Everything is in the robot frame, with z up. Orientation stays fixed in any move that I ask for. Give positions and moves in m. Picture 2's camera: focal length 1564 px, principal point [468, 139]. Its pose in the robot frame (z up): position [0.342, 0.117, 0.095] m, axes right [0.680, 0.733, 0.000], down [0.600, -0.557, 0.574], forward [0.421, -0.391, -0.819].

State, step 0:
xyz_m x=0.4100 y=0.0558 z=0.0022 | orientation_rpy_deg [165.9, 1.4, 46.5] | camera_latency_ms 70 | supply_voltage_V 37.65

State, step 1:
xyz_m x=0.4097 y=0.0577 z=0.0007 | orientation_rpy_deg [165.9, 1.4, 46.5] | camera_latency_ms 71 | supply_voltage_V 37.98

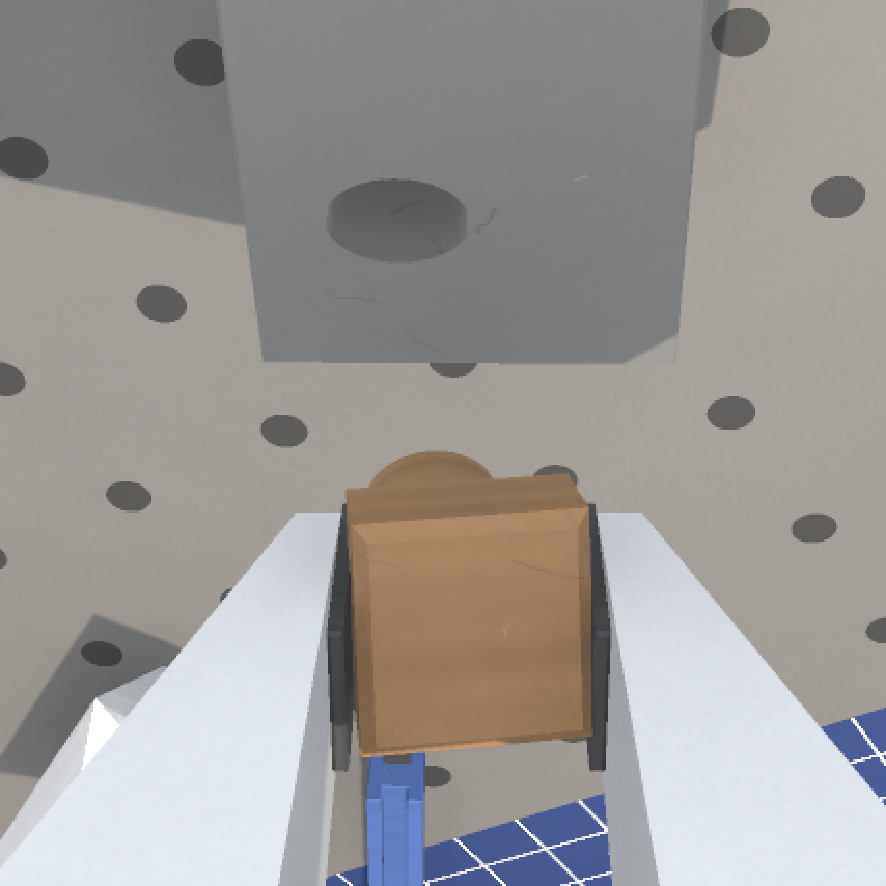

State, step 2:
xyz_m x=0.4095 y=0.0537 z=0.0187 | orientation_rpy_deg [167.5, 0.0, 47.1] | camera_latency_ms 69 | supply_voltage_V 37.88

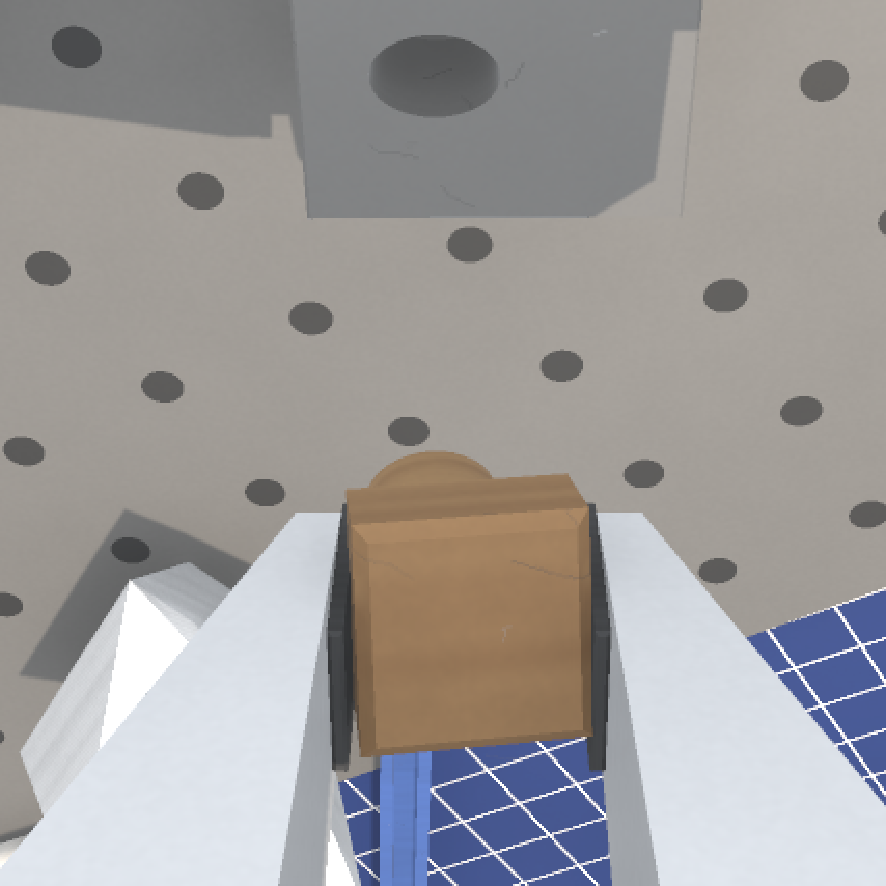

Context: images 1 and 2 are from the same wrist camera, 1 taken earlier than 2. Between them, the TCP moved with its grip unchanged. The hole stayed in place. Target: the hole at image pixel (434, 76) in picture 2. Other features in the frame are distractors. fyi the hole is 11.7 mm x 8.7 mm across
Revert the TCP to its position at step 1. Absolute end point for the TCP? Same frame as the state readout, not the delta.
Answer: x=0.4097 y=0.0577 z=0.0007
